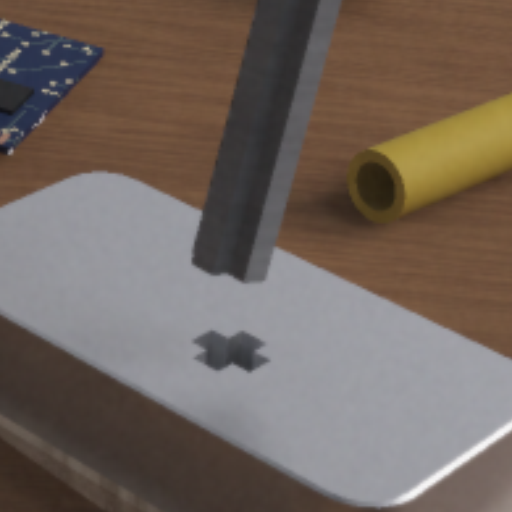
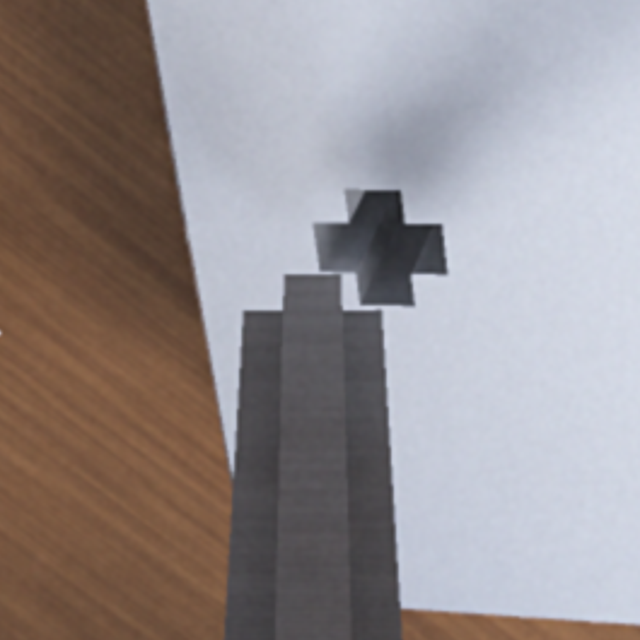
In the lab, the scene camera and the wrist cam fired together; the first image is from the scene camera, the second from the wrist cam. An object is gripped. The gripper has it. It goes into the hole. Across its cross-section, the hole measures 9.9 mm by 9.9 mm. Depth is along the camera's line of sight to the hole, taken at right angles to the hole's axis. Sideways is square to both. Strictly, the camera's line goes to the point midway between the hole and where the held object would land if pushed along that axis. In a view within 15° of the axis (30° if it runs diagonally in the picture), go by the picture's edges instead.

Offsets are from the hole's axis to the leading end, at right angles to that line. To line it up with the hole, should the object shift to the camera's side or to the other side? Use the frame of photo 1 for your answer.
the other side
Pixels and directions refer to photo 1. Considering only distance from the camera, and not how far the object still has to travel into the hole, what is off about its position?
It is too close to the camera
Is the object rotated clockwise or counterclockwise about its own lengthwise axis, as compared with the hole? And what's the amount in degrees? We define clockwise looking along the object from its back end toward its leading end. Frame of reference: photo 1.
clockwise, 7 deg
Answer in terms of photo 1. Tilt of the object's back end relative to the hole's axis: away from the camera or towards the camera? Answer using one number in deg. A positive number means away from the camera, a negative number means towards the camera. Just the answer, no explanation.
13
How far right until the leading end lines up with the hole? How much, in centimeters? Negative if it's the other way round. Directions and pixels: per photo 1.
0.14
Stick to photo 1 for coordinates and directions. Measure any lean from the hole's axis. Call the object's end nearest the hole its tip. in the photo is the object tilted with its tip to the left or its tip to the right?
left
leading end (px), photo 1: x=227, y=269
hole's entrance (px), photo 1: x=230, y=350
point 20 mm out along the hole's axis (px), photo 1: x=244, y=213
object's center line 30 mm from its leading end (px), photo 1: x=288, y=39
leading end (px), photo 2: x=312, y=331
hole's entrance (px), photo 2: x=380, y=248
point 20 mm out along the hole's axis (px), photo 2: x=308, y=397
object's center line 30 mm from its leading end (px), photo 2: x=313, y=602
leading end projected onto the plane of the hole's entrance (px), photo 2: x=357, y=243
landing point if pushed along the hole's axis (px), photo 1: x=219, y=354
